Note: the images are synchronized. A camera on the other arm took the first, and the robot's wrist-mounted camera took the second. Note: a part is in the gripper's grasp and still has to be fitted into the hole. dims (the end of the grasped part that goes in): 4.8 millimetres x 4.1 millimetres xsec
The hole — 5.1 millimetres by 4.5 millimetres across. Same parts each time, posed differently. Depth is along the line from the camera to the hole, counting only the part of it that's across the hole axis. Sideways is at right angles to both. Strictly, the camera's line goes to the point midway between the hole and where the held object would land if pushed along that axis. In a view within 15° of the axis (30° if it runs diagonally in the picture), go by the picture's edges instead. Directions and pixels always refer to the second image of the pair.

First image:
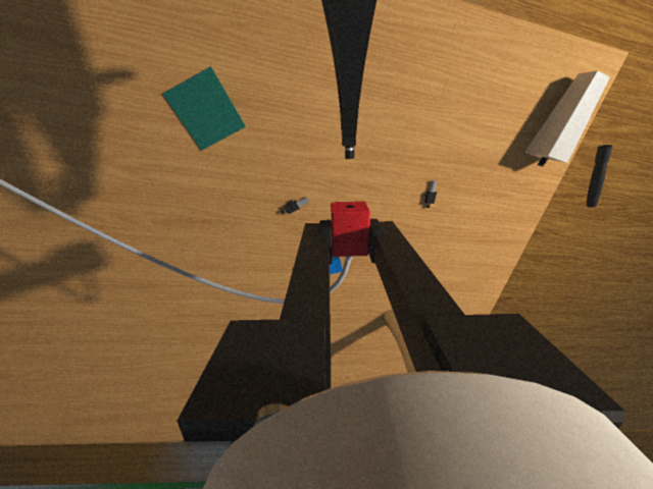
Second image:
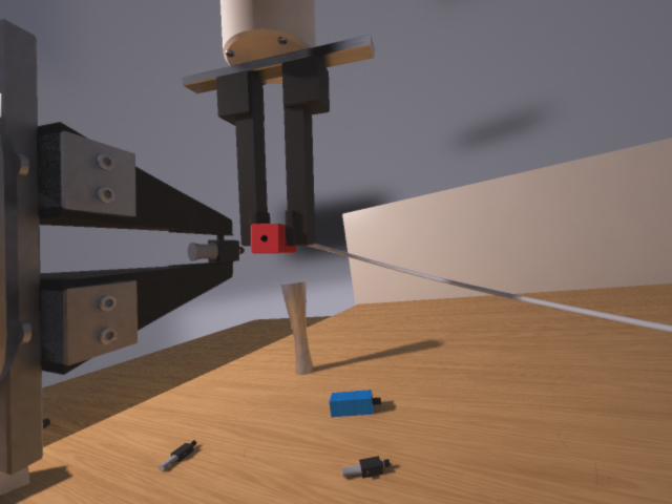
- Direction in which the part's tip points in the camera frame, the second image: [0.27, -0.02, 0.96]

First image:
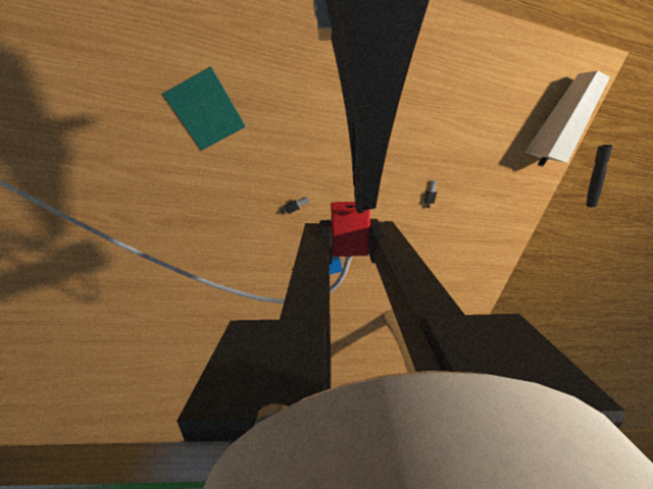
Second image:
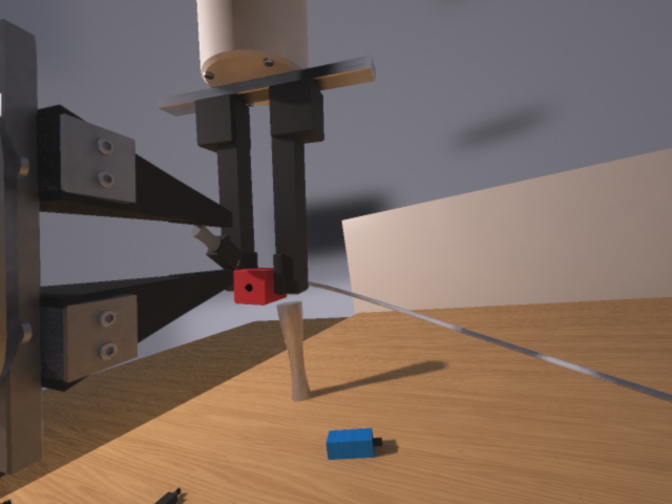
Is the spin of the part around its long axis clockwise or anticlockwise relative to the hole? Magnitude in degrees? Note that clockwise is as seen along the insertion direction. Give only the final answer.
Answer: 0°
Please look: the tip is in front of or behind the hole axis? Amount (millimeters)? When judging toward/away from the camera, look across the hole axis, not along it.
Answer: Behind, 2.5 mm
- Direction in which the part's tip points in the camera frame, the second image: [0.26, 0.51, 0.82]

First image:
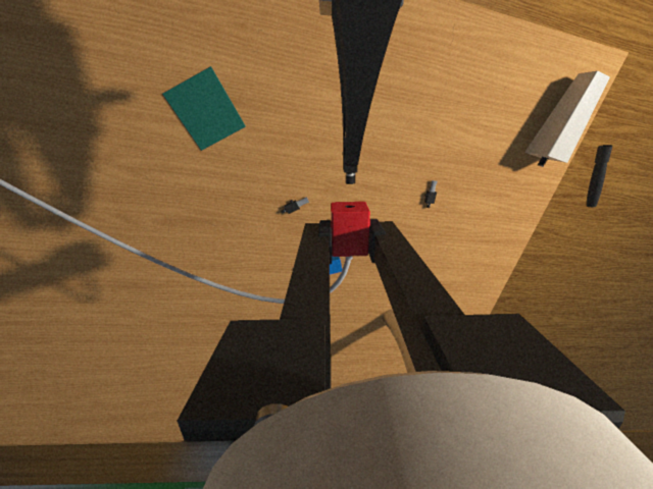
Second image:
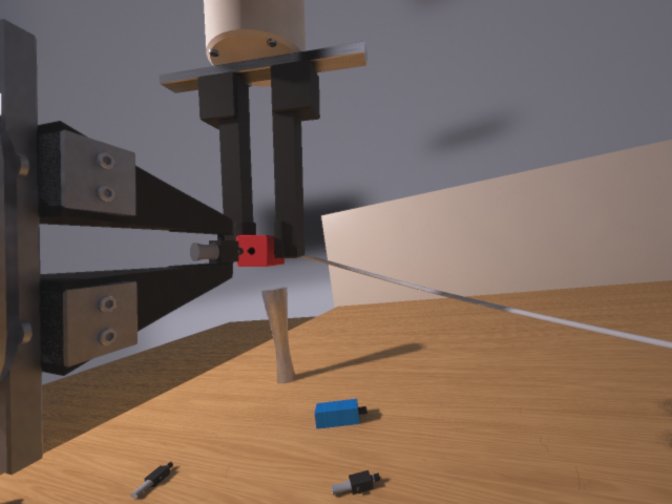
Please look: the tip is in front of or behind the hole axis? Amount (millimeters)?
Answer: 0.0 mm
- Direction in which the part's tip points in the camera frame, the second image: [0.22, -0.01, 0.97]

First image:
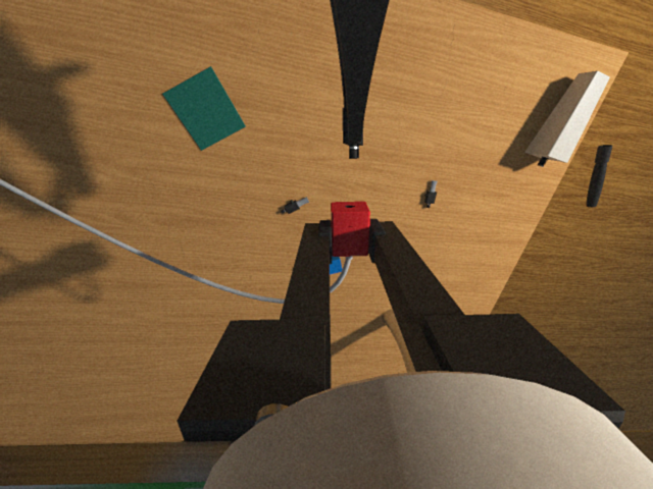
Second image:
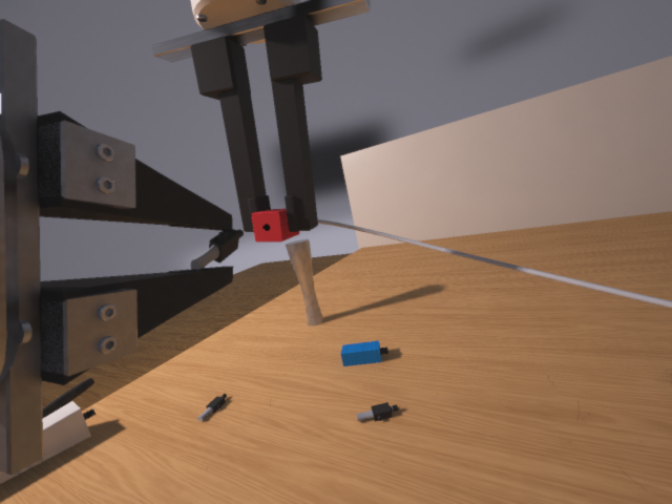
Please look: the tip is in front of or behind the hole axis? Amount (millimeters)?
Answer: Behind, 1.3 mm
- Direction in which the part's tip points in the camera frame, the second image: [0.28, -0.48, 0.83]

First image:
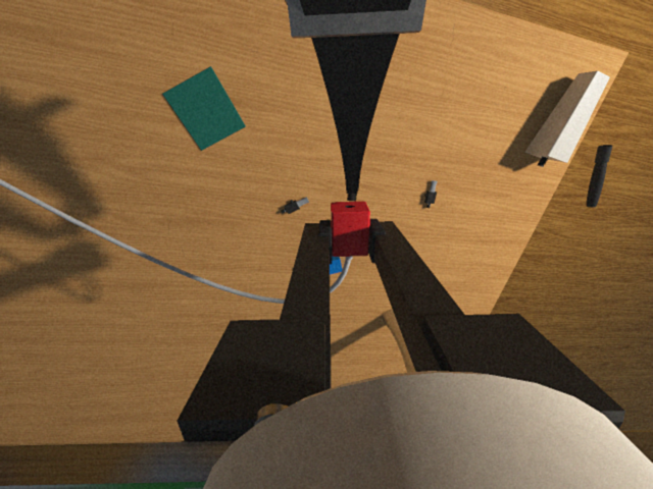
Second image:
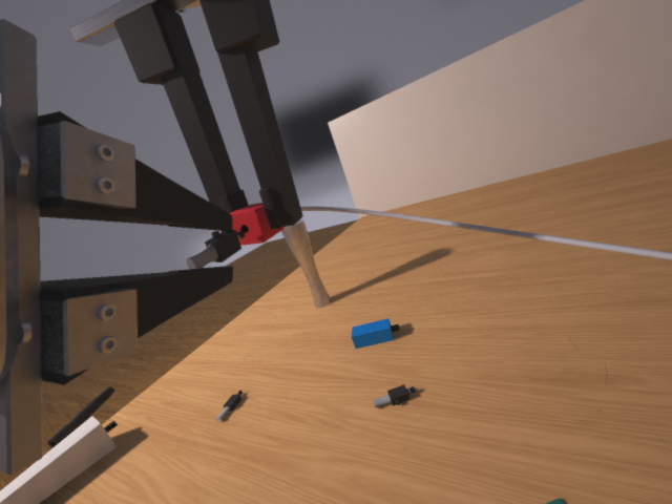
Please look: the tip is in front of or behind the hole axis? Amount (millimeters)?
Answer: Behind, 1.5 mm
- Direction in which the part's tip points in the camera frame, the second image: [0.35, -0.44, 0.83]

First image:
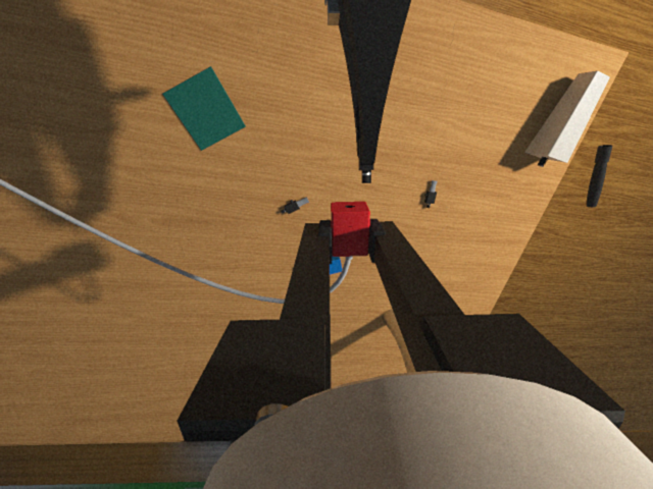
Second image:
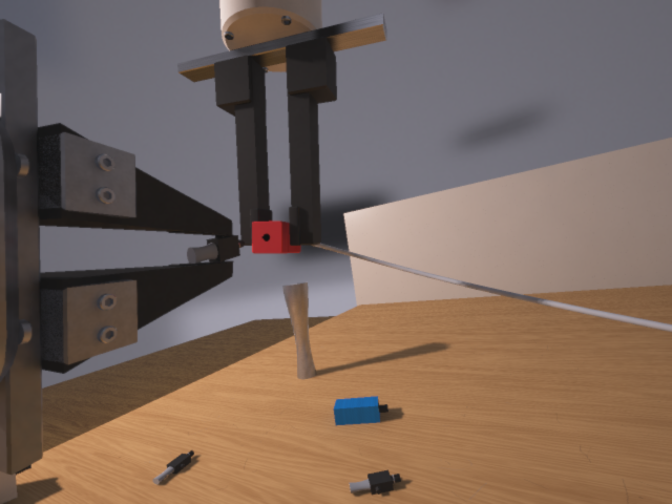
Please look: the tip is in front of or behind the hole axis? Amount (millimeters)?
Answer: Behind, 8.2 mm
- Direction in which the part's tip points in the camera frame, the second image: [0.29, -0.19, 0.94]
